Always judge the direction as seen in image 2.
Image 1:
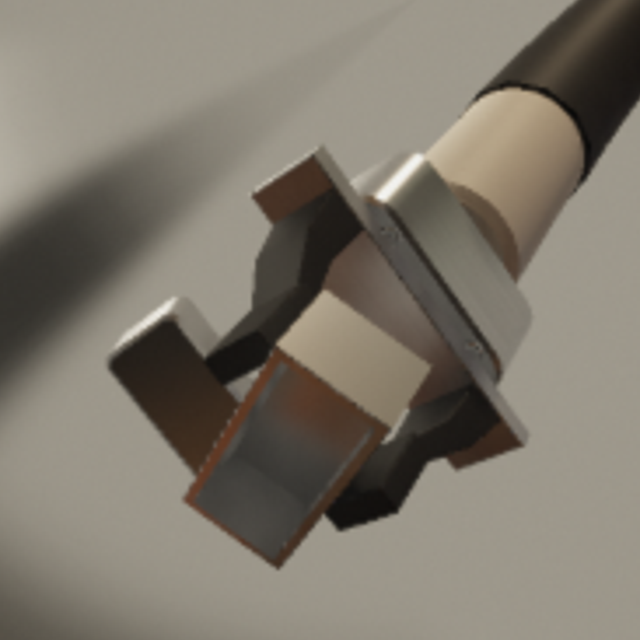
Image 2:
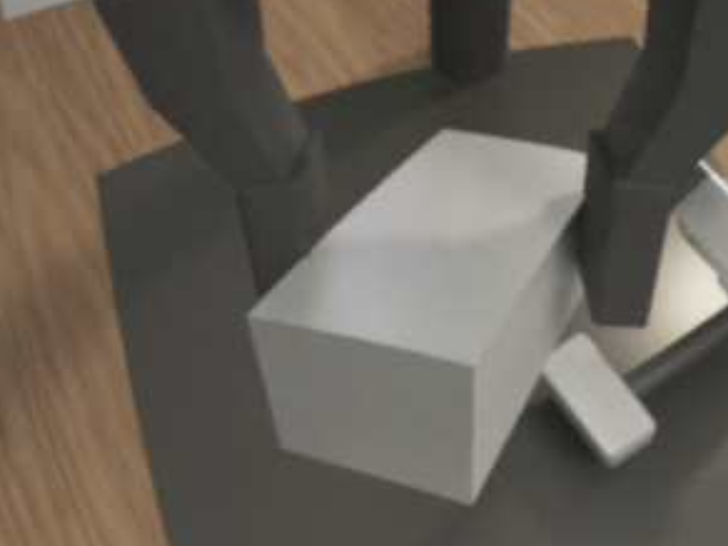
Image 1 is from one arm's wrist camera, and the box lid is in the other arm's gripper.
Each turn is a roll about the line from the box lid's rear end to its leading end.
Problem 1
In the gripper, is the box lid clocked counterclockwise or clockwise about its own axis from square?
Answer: Clockwise
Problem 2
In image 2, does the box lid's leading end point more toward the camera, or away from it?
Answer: Away
